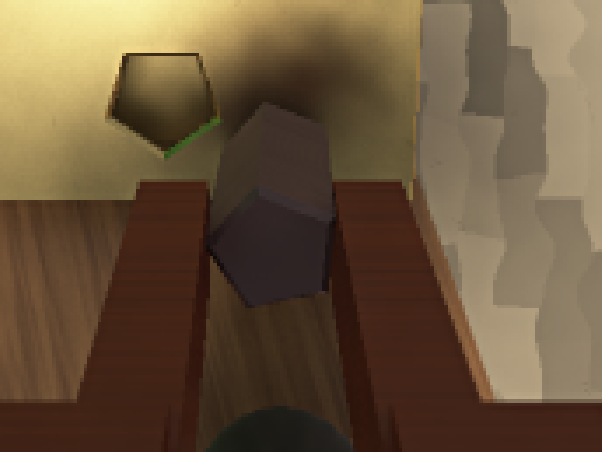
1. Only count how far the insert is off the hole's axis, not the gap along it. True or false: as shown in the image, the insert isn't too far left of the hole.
True
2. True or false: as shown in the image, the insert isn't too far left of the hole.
True
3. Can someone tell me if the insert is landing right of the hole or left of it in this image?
It's landing right of it.
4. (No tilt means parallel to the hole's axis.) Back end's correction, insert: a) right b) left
a
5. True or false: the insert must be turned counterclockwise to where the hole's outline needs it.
True
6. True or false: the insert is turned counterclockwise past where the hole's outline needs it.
False
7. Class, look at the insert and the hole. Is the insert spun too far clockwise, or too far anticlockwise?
clockwise
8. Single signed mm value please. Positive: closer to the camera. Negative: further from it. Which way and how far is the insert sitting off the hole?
-7.4
